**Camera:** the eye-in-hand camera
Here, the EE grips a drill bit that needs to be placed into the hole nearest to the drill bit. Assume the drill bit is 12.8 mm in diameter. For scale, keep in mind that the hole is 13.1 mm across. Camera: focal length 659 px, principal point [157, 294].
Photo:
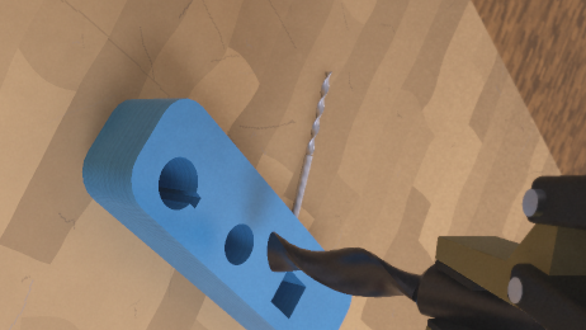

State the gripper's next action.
It's lined up and straight, so slide it straight in.
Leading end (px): [273, 252]
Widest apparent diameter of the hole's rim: 42 px
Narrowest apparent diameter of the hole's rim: 28 px
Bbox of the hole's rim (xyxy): [224, 223, 253, 265]
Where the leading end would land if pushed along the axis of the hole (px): [239, 244]
